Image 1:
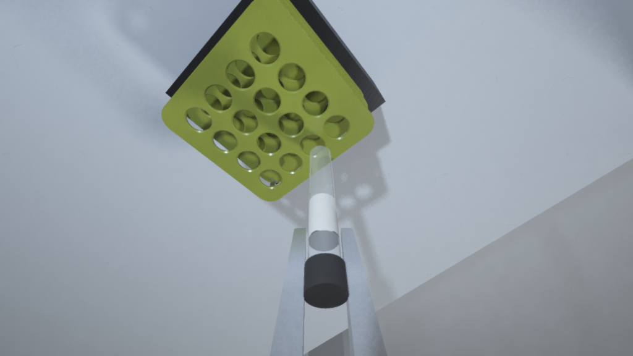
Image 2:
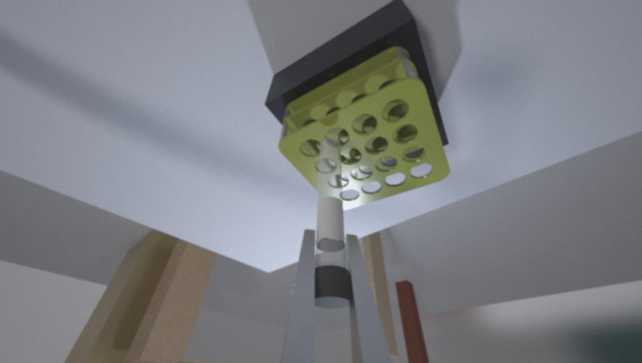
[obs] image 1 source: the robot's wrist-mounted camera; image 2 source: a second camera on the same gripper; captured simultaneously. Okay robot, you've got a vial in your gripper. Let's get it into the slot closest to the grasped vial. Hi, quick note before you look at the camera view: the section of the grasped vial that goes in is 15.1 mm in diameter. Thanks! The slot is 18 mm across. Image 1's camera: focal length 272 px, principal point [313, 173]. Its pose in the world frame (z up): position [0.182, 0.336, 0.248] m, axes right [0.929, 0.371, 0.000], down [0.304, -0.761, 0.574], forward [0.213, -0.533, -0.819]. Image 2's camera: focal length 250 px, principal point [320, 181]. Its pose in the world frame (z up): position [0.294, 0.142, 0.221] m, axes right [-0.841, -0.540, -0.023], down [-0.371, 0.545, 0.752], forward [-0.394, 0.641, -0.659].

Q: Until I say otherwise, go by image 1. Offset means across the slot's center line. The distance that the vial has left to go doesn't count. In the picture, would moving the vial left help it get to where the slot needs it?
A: Yes
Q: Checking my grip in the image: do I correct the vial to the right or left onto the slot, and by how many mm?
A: Left, 6 mm
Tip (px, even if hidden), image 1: [320, 153]
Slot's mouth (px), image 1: [312, 146]
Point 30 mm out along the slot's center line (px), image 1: [312, 168]
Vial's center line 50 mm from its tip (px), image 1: [322, 198]
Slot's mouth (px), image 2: [337, 137]
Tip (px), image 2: [330, 145]
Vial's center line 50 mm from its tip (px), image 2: [330, 198]
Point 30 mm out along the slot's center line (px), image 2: [337, 164]
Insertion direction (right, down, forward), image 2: [0.02, -0.75, 0.66]
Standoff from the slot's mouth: 11 mm
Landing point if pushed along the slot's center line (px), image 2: [330, 135]
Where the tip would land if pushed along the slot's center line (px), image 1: [319, 146]
